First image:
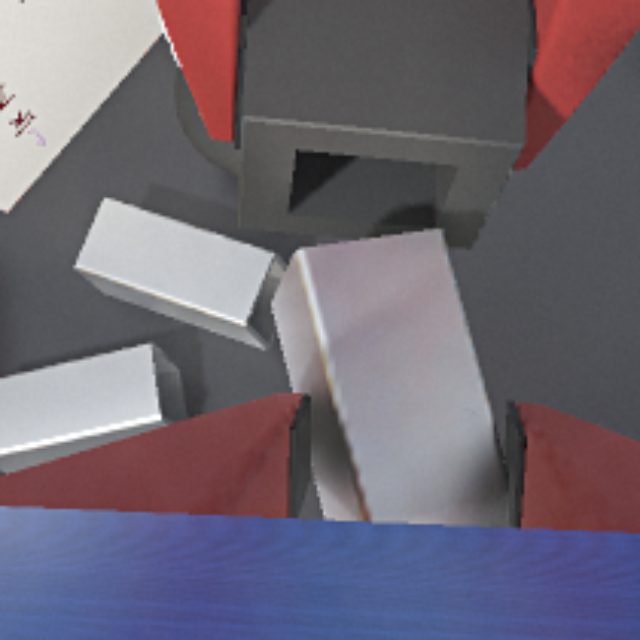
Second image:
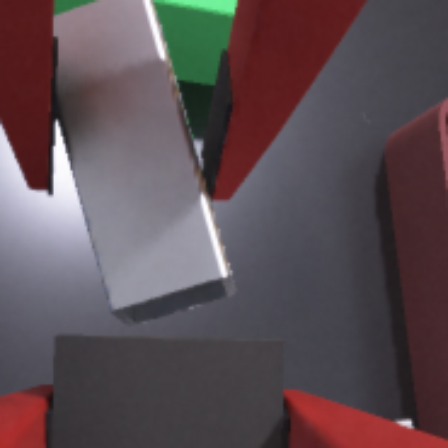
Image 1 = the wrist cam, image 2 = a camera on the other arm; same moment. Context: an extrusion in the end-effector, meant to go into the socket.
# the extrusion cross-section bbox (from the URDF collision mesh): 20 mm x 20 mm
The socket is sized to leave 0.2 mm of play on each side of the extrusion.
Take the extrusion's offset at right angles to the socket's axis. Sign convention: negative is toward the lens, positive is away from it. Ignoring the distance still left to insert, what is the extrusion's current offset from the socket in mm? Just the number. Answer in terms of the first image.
4
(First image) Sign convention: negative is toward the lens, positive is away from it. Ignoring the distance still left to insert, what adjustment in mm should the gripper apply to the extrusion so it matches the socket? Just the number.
-4
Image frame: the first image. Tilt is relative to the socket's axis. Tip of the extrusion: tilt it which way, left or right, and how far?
16.8° to the right
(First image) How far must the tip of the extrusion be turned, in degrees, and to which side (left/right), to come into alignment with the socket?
16.8 degrees, right
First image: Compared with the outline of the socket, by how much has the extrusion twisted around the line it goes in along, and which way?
Clockwise, 7.4°.
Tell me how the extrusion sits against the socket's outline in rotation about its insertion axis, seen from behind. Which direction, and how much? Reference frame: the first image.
Clockwise, 7.4 degrees
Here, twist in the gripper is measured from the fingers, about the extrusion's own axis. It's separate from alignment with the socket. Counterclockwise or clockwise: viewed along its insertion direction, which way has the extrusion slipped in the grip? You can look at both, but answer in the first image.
It has slipped clockwise in the grip.
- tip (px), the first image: x=354, y=268
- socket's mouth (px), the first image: x=369, y=191
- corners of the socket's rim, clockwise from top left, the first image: x=296, y=149, x=459, y=166, x=433, y=228, x=287, y=215
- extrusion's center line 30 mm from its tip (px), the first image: x=410, y=484
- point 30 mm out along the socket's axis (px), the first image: x=358, y=413
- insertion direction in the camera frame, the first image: [0.04, -0.98, 0.18]
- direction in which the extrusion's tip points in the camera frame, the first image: [-0.25, -0.96, 0.14]
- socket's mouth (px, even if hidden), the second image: x=168, y=353
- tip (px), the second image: x=176, y=302
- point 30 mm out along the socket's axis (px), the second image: x=171, y=170
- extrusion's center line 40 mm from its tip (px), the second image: x=111, y=72
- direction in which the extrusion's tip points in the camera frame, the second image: [0.27, 0.96, -0.02]
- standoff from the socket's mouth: 9 mm
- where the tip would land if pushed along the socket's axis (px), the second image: x=175, y=357
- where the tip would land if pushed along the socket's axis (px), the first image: x=357, y=203
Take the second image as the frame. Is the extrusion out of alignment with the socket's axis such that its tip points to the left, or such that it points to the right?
right
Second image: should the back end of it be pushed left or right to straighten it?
right
